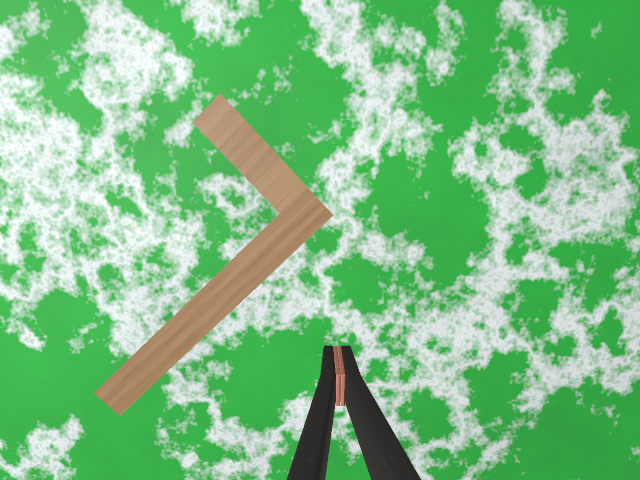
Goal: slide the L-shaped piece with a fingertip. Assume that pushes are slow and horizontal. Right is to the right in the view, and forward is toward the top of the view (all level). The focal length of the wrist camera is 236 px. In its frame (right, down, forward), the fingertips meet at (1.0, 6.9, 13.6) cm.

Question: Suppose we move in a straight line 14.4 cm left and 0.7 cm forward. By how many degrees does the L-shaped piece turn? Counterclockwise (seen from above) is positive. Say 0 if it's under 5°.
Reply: -20

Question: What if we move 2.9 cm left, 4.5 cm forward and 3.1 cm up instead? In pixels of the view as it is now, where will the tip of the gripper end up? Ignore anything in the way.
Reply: (275, 306)

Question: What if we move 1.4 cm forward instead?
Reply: (337, 335)
